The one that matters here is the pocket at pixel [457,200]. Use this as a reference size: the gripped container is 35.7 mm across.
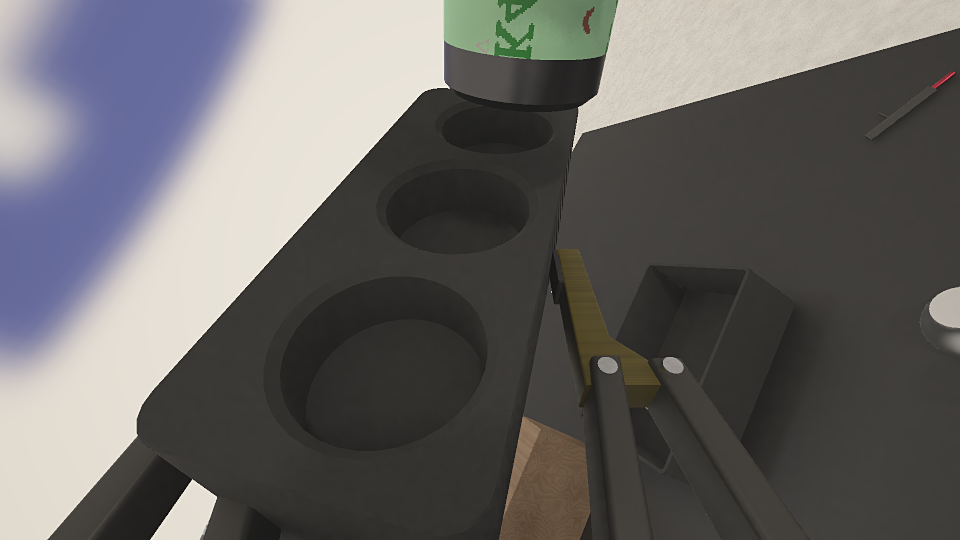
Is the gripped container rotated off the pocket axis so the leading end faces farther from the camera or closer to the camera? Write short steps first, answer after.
If it were straight, the gripped container would be seen about 69° from end-on
It's seen about 76° from end-on
Its rear end leans 76 - 69 = 7° farther from the camera, so its leading end points closer to the camera
=> closer
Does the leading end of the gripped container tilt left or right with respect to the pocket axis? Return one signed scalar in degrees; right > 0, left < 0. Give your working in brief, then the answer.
Leading end at (519, 91)
10 mm back along its center line: (524, 43)
If it were straight, that would be at (522, 44)
The difference has a component of 2.6 px right
At about 4.55 px/mm, that's 2.6 / 4.55 = 0.6 mm
Its rear end leans asin(0.6 / 10) = 3° that way, so its leading end points left
=> -3
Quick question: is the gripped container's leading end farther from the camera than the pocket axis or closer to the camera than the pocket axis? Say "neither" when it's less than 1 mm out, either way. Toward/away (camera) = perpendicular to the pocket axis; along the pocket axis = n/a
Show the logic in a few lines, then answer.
Leading end at (519, 91), pocket at (457, 200)
Gap along the axis ≈ 22.2 mm
Pushed straight in, it lands at (514, 173)
Its miss has a component of 26.4 px farther from the camera
Scale that way ≈ 2.12 px/mm
Offset = 26.4 / 2.12 = 12.5 mm
=> farther
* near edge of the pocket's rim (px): (453, 248)
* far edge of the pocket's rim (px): (461, 162)
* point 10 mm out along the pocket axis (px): (455, 164)
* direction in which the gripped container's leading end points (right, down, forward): [-0.05, 0.79, 0.61]
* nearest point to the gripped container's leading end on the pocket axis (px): (453, 114)
